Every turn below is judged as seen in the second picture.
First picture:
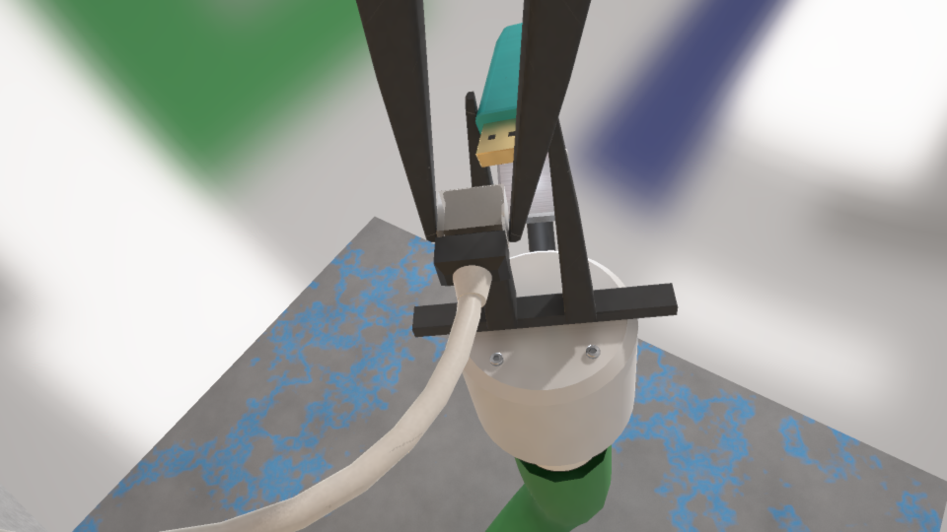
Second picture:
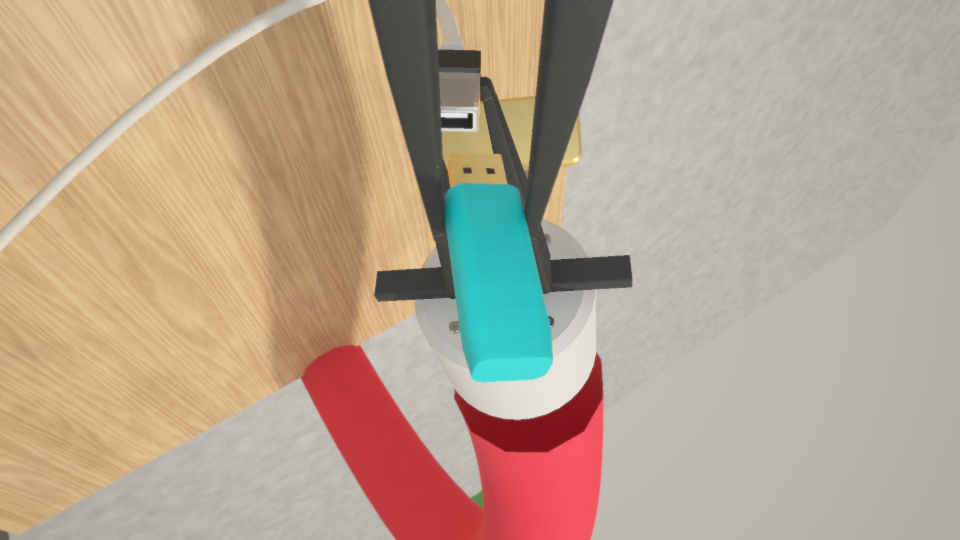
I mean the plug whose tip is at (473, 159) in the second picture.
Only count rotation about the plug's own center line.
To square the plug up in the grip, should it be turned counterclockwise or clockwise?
Counterclockwise
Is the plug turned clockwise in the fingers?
Yes
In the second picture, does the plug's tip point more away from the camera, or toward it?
Away
